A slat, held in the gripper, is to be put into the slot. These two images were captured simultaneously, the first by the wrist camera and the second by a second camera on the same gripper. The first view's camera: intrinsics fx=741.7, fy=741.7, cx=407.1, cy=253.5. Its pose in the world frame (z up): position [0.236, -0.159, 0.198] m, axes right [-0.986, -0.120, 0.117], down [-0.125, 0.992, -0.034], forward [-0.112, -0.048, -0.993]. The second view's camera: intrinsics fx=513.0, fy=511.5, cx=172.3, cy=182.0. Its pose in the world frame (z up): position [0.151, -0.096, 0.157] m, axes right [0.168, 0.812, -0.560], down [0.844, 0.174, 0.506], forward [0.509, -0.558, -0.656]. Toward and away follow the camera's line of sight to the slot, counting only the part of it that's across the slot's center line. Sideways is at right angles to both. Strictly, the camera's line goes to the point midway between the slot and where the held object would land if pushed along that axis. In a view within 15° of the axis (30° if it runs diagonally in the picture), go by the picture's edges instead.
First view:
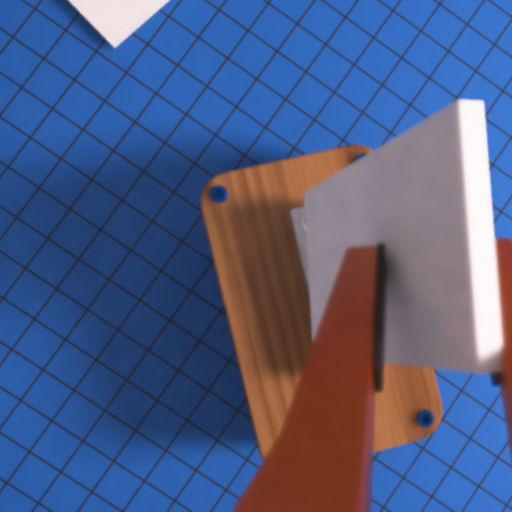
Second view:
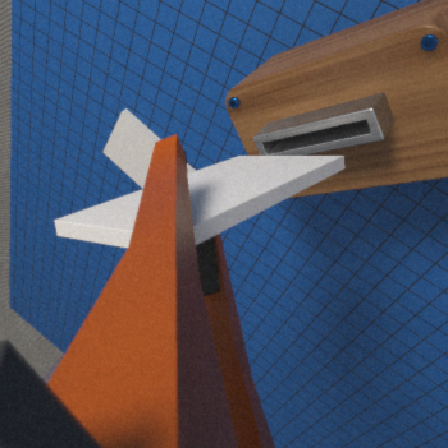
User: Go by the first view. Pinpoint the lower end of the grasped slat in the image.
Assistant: [316, 272]
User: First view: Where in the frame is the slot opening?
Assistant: [331, 292]
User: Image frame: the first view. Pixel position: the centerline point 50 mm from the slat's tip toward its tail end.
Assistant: [397, 253]
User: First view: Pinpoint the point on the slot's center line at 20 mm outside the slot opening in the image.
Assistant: [332, 293]
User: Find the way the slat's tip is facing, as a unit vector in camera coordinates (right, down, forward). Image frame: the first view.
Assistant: [-0.40, 0.09, 0.91]
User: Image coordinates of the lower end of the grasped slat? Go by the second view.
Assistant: [288, 161]
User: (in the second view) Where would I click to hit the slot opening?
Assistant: [312, 138]
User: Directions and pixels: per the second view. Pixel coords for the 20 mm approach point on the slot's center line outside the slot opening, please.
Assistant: [287, 168]
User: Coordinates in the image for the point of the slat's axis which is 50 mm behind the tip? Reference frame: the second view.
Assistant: [194, 200]
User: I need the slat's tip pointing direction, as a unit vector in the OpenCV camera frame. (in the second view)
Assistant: [0.66, -0.23, 0.72]
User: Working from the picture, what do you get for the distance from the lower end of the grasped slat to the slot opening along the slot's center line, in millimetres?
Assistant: 9.6 mm
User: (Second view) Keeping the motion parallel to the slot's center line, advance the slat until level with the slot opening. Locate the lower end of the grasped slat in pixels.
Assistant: [300, 148]
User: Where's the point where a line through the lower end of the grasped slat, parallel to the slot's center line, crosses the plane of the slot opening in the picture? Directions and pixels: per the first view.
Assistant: [316, 272]
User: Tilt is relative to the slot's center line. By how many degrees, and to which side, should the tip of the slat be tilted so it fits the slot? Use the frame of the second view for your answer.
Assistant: 14° to the left
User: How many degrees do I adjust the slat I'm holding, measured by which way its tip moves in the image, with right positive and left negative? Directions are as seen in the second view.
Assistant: -14°
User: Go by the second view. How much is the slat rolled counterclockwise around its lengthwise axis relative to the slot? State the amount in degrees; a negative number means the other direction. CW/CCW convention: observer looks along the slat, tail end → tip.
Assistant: -10
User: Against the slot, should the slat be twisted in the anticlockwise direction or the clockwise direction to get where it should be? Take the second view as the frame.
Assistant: anticlockwise
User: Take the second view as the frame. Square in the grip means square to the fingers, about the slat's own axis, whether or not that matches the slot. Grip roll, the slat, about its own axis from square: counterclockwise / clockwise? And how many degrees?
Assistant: Counterclockwise, 1 degree
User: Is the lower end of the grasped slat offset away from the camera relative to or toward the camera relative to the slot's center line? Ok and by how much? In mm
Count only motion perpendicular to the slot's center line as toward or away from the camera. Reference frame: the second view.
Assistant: Away, 5.9 mm
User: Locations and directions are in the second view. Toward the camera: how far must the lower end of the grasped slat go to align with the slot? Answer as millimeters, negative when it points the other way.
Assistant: 5.9
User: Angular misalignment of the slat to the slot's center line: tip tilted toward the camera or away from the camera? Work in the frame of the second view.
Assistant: Away
